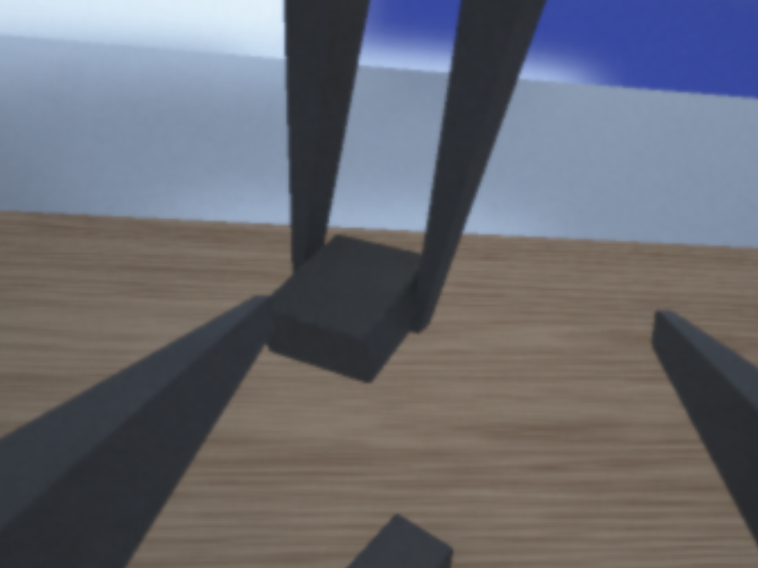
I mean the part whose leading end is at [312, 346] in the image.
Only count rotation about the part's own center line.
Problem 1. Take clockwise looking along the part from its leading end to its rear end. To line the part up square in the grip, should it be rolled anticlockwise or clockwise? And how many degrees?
clockwise, 5 degrees
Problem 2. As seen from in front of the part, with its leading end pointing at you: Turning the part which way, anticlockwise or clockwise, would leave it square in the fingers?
clockwise
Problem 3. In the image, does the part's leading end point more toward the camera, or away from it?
toward
